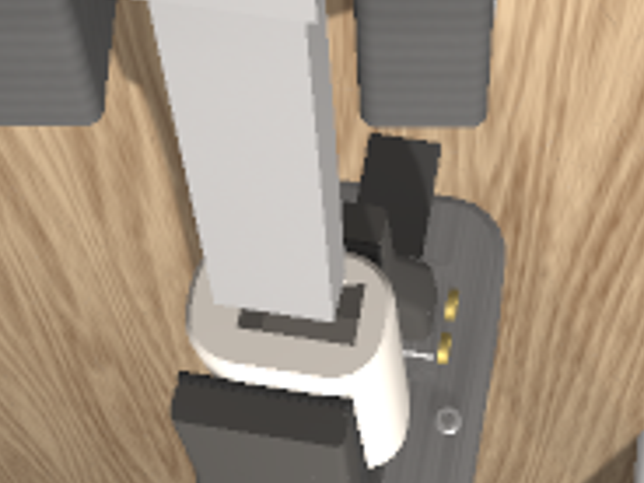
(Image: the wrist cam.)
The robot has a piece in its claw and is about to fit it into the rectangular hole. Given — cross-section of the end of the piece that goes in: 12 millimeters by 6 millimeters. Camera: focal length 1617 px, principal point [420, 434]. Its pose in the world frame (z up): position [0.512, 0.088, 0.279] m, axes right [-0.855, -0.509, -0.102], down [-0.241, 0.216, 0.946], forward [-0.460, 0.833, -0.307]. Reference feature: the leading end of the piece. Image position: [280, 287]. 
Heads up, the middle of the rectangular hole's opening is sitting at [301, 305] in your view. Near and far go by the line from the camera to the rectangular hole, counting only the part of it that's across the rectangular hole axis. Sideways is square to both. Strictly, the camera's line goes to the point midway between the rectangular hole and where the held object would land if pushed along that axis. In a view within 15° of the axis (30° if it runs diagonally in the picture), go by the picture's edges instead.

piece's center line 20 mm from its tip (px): [262, 167]
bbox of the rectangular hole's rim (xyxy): [236, 265, 365, 346]
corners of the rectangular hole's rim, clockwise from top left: [248, 265], [365, 283], [354, 346], [236, 327]
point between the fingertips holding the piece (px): [239, 13]
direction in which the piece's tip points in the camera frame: [0.00, 0.45, 0.90]
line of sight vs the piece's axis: 32°
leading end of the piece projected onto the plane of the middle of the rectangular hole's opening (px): [296, 327]
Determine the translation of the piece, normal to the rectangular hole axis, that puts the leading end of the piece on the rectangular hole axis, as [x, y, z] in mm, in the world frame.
[0.0, -0.4, -2.5]
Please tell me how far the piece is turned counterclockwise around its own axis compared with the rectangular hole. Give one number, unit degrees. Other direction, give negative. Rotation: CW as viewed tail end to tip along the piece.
0
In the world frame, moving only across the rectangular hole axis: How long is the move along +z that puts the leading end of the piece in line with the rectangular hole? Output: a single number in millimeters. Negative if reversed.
-2.5
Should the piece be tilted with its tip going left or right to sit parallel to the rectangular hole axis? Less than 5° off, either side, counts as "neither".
right
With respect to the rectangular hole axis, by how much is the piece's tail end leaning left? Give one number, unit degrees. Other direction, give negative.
-7
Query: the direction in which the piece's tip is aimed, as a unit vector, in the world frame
[-0.52, 0.84, 0.15]
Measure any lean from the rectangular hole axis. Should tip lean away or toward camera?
away
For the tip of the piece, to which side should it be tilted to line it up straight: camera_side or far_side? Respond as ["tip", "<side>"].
["tip", "far_side"]
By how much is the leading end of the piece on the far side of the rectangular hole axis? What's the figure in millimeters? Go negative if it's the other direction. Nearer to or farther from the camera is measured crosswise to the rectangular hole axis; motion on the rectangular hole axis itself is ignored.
-2.1
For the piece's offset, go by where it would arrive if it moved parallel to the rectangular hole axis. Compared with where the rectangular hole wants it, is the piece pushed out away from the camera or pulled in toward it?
Pulled in
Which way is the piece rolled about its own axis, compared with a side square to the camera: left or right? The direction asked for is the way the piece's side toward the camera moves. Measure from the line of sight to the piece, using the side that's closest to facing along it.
left
